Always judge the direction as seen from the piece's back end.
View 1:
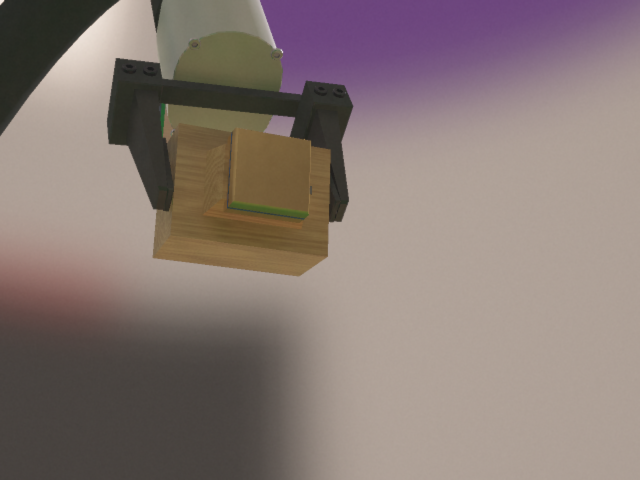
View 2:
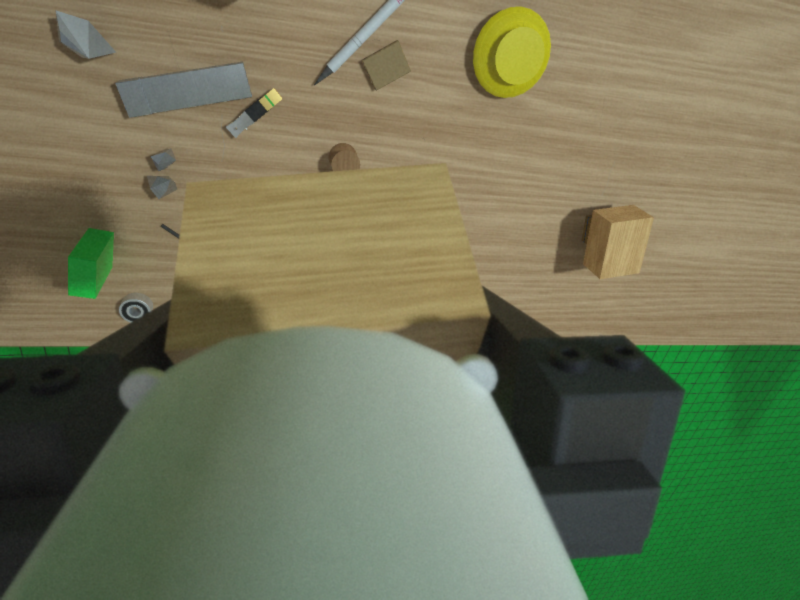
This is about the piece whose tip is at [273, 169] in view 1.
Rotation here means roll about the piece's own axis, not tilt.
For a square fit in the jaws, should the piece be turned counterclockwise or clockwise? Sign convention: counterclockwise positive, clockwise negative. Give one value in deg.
-4
